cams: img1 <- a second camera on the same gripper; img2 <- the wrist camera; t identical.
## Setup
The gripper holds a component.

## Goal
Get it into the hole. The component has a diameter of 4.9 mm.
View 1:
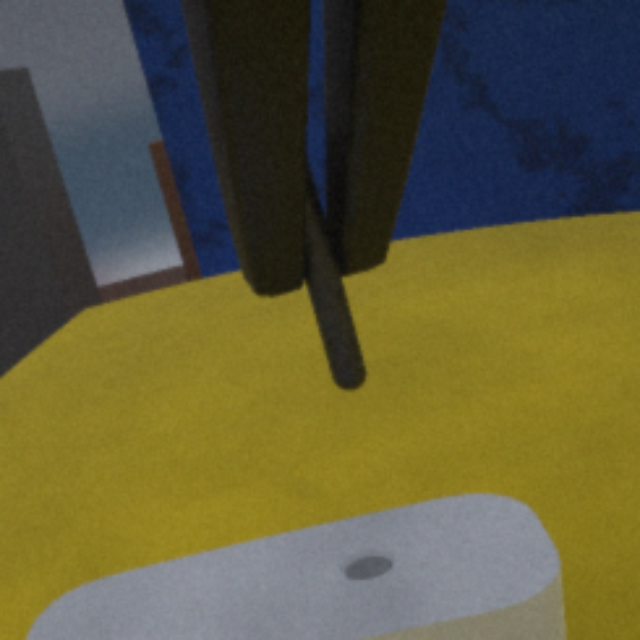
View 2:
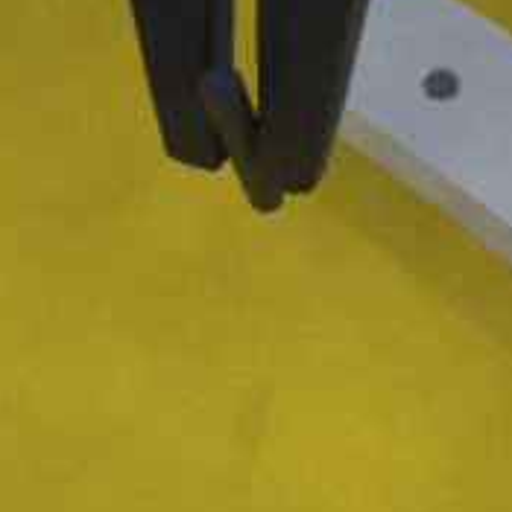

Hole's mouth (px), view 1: [367, 564]
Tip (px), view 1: [353, 389]
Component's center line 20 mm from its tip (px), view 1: [316, 256]
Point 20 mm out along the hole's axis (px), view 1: [329, 400]
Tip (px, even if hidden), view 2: [268, 202]
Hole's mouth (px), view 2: [440, 83]
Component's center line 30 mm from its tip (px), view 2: [231, 110]
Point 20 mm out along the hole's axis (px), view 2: [438, 14]
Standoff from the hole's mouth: 9.2 mm
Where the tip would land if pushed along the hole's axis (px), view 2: [278, 224]
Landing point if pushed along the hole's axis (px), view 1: [366, 447]

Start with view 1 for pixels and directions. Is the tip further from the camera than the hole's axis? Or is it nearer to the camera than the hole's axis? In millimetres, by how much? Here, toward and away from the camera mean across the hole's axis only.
Further, 33.7 mm

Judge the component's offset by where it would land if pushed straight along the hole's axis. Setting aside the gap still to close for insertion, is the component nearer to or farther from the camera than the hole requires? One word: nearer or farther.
farther

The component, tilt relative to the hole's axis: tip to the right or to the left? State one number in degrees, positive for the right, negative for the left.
+2

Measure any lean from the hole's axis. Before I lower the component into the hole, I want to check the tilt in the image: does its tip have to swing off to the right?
No
